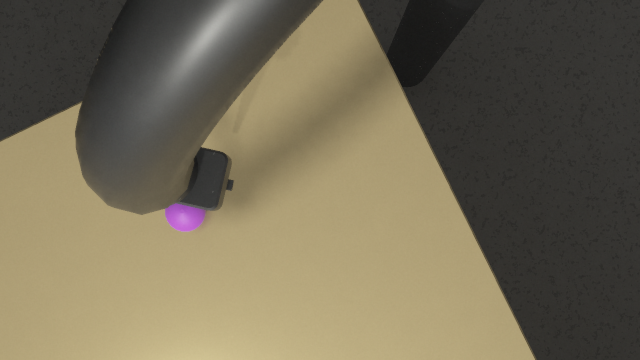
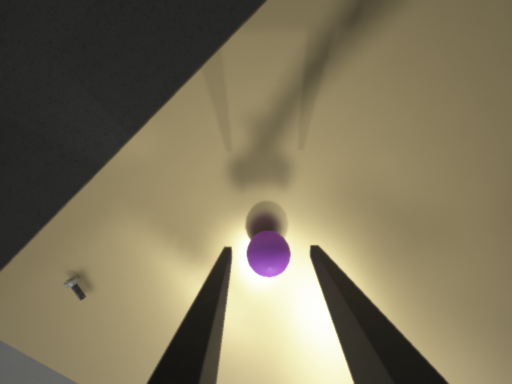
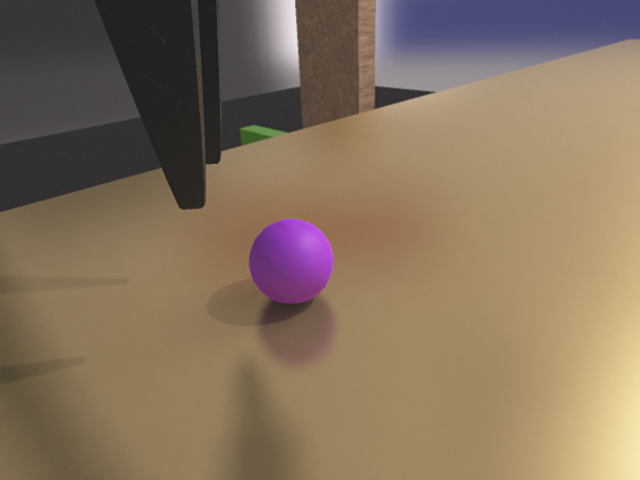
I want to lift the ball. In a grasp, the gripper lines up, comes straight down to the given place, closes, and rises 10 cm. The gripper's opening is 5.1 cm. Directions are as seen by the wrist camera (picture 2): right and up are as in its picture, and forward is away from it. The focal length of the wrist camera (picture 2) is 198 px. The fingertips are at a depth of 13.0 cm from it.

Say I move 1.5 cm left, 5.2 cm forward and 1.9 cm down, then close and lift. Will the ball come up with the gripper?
No.

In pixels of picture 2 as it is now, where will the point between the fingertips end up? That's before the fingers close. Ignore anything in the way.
[250, 254]

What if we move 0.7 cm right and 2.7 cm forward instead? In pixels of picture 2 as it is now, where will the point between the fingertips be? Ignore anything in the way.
[276, 240]

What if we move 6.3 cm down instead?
[271, 345]

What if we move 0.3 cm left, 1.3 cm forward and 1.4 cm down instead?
[265, 264]

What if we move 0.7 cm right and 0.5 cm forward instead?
[281, 248]
